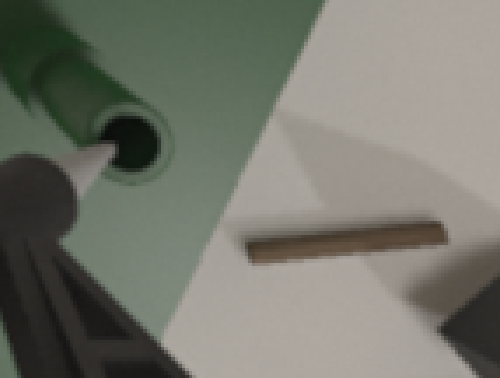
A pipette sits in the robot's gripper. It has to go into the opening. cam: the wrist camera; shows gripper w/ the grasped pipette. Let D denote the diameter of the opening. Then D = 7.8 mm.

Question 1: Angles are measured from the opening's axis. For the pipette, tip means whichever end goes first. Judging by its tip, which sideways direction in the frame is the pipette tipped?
Right
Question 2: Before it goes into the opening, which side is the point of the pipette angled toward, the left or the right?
It's angled toward the right.
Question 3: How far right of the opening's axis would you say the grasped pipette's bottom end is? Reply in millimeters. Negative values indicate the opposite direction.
-2.6
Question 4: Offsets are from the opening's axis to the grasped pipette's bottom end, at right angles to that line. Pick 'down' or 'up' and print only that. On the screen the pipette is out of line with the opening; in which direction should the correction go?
up
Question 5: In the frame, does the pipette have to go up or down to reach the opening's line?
It has to go up in the frame.
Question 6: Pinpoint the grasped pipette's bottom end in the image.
(109, 148)
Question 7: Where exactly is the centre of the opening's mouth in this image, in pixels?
(129, 142)
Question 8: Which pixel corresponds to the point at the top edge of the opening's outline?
(128, 112)
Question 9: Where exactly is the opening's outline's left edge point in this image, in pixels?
(98, 141)
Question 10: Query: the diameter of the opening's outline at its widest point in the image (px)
64
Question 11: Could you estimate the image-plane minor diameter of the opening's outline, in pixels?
58
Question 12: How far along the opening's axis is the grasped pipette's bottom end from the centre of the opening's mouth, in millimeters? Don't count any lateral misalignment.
0.5 mm
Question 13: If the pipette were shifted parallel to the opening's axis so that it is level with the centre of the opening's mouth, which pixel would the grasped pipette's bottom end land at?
(109, 147)
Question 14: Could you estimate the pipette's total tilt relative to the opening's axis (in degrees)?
26
